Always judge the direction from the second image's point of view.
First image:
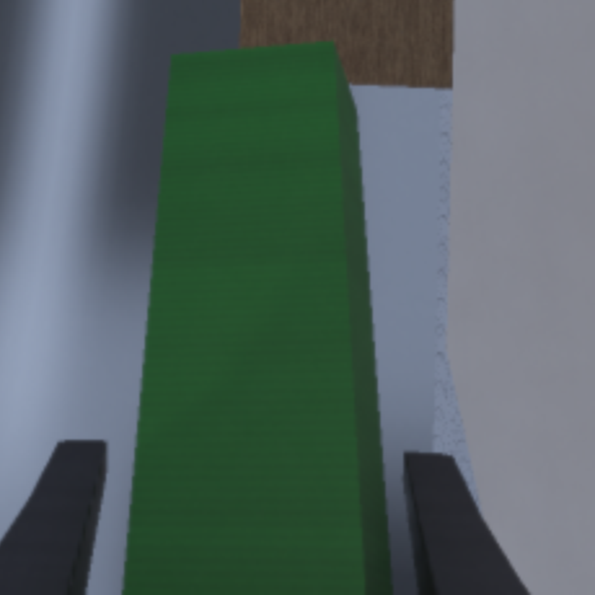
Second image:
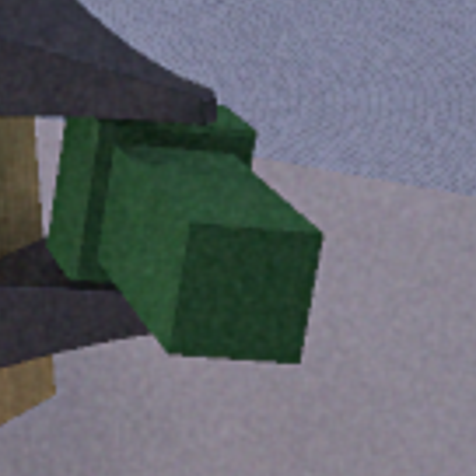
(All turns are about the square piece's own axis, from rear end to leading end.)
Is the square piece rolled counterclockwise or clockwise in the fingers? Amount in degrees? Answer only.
Clockwise, 12.7°
